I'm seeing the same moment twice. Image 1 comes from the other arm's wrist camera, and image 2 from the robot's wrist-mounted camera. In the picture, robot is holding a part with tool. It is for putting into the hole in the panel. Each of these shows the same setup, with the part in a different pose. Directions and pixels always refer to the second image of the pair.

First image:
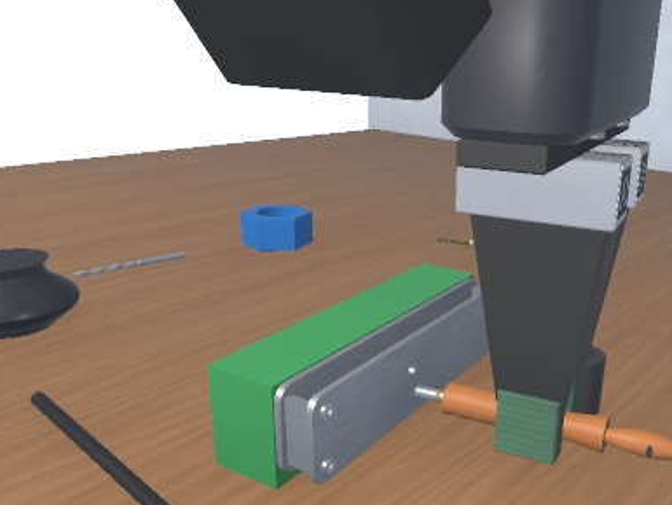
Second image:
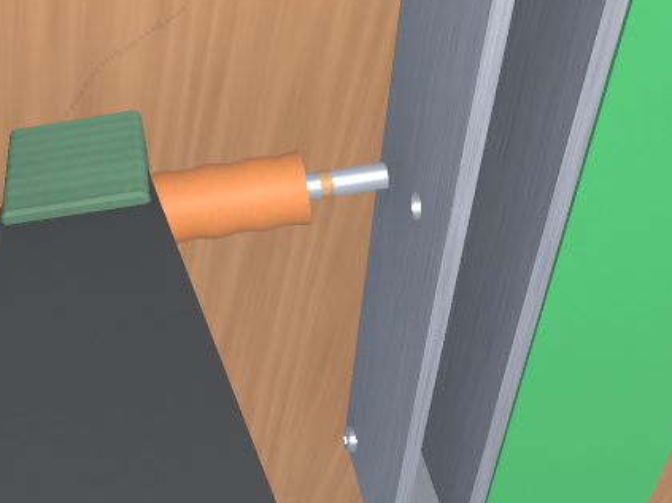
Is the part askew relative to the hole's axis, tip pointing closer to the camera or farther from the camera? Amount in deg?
Closer, 3 degrees
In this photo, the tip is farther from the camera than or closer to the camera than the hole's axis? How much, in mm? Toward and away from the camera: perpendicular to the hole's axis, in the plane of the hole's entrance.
Farther, 5.6 mm
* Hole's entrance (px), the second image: (416, 206)

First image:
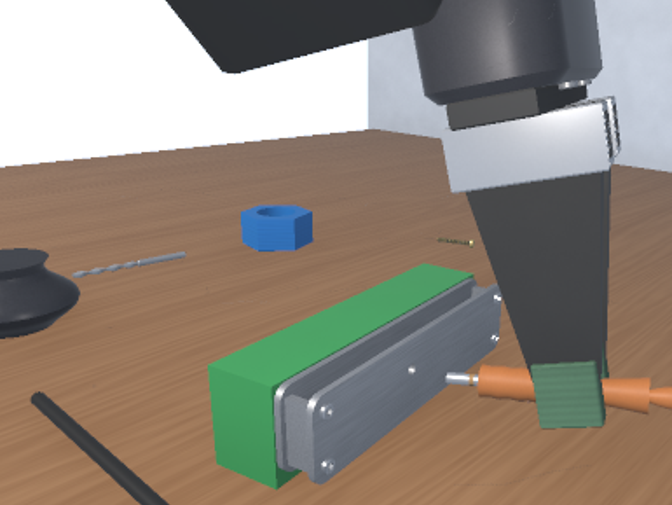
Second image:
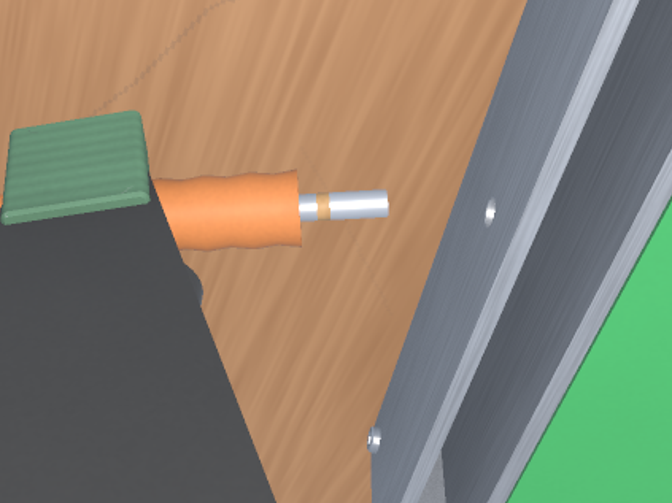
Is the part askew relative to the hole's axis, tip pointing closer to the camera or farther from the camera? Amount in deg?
Closer, 4 degrees
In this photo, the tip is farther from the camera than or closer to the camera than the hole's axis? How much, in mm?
Farther, 0.8 mm
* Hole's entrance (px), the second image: (489, 212)

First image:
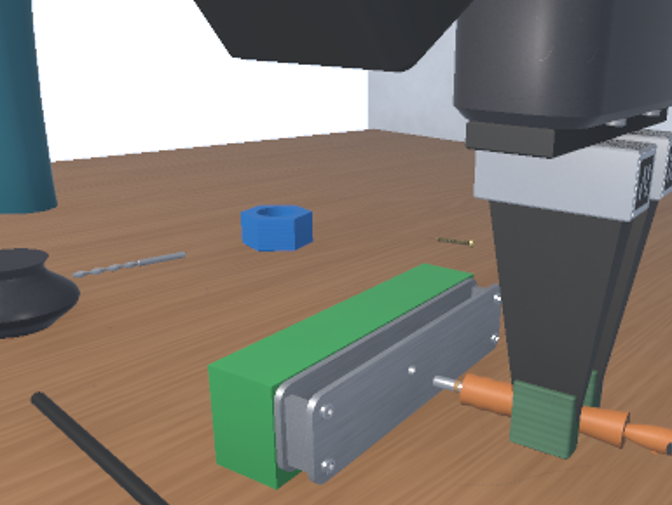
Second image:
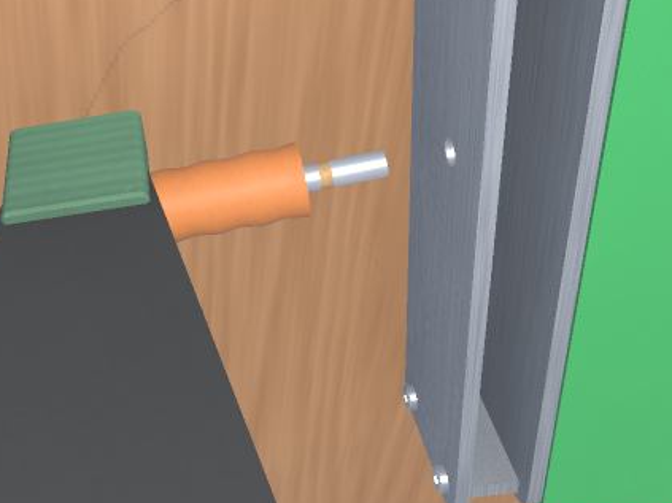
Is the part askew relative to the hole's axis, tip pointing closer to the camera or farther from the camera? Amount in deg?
Closer, 2 degrees
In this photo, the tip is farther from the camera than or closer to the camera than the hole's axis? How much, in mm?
Farther, 4.0 mm
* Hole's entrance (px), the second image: (449, 152)

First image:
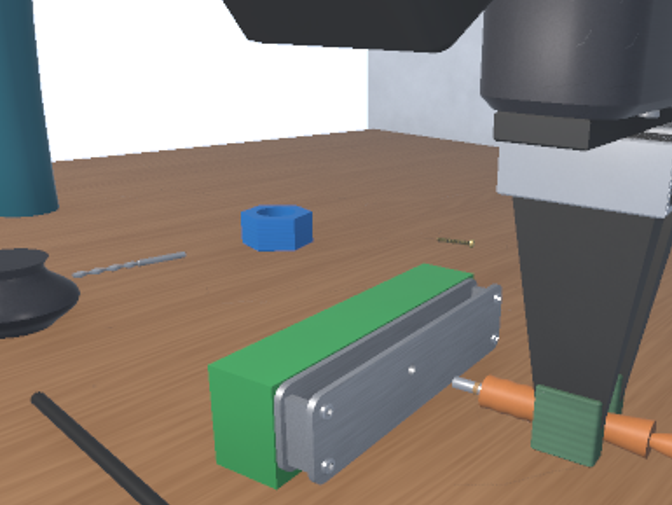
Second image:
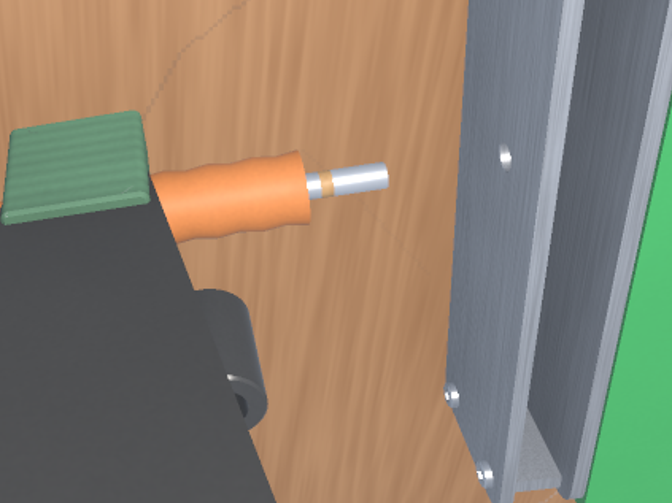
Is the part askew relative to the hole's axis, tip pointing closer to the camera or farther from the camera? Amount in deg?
0 degrees
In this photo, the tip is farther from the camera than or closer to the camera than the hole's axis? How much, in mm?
0.0 mm
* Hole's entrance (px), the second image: (504, 156)

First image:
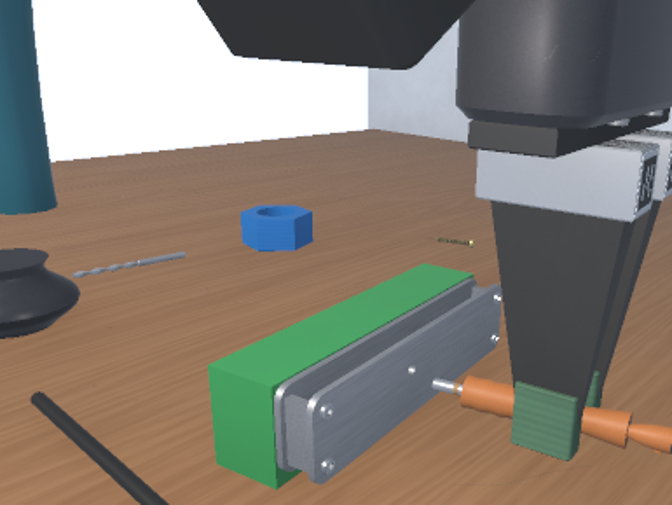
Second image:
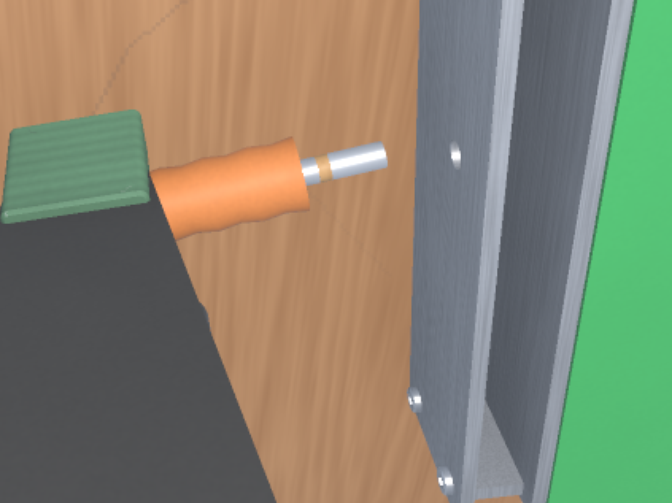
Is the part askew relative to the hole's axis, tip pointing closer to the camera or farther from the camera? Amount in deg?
Closer, 3 degrees
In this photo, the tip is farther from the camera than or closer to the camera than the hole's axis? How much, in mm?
Farther, 2.4 mm
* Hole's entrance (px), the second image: (455, 155)

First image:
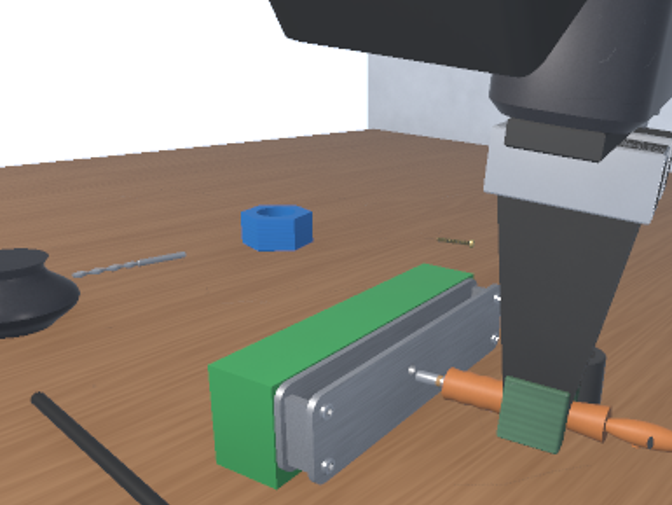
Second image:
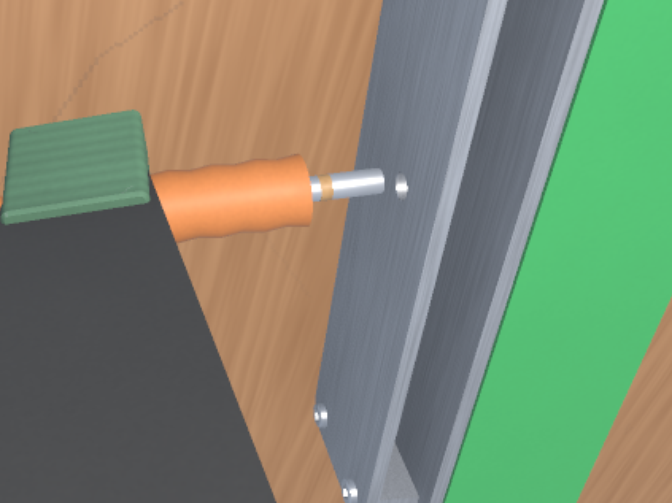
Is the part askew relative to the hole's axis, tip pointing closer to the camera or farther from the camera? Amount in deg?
Closer, 2 degrees
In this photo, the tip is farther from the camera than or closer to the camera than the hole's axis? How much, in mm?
Farther, 0.9 mm
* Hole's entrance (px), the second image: (401, 186)
